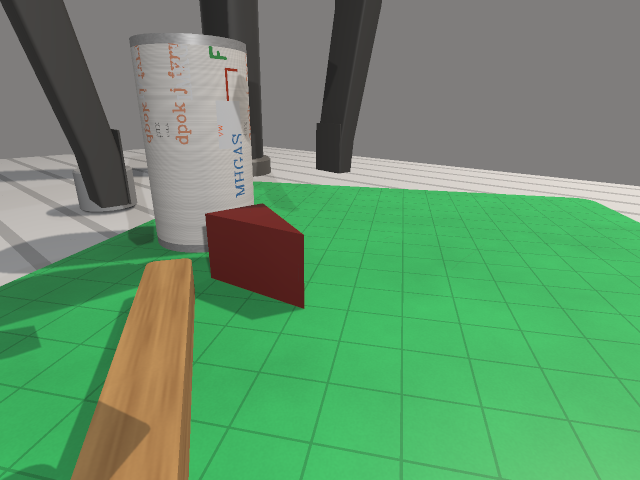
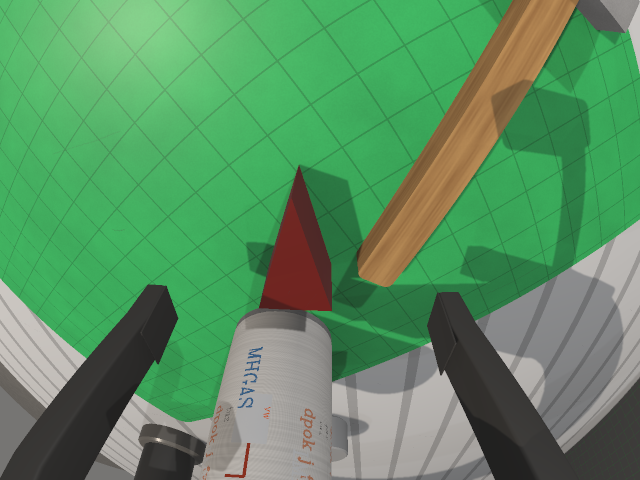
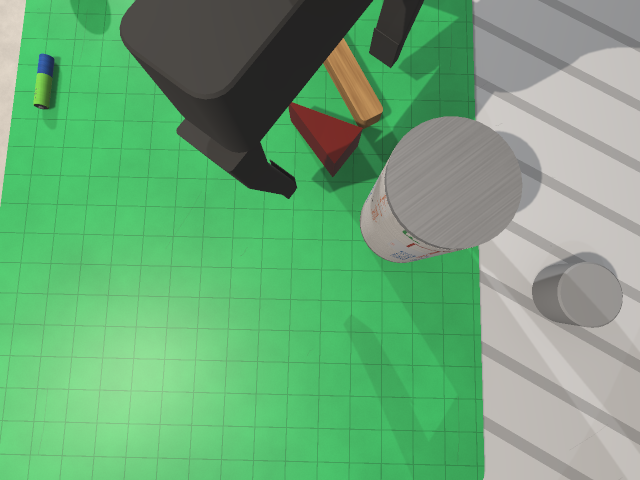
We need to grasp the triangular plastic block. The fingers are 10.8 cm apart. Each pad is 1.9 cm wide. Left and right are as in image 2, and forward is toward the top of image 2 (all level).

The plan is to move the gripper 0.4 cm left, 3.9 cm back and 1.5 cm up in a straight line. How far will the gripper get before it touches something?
All the way
